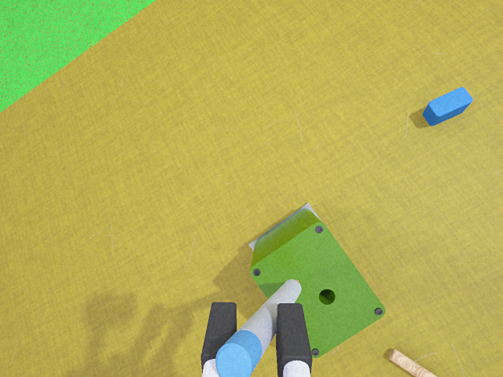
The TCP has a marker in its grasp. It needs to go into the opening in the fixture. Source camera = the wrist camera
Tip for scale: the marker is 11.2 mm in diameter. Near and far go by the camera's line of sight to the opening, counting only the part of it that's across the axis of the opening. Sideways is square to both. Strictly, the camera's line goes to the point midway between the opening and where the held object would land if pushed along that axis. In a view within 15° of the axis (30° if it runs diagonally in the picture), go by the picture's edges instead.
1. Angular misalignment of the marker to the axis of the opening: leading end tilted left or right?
right
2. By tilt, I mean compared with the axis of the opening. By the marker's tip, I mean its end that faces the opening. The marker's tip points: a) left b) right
b
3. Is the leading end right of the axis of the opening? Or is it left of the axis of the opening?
left
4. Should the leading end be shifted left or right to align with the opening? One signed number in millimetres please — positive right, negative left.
15.9
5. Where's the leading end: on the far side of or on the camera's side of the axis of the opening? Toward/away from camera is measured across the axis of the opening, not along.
camera's side
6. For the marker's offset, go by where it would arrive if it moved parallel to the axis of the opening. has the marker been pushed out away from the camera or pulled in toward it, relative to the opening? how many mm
pulled in toward the camera, 24.1 mm
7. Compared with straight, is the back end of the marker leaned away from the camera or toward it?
Toward the camera
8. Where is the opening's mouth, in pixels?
[327, 297]
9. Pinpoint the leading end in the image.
[297, 281]
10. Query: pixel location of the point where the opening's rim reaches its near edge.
[324, 289]
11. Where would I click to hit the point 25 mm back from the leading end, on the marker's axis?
[292, 288]
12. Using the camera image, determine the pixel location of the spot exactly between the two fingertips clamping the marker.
[256, 324]
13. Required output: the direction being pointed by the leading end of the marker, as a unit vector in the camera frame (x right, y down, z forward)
[0.29, 0.12, 0.95]
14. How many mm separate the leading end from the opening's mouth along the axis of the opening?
12.3 mm
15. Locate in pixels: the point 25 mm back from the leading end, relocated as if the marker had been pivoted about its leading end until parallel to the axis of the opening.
[302, 297]
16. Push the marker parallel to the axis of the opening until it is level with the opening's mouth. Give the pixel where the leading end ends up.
[296, 274]
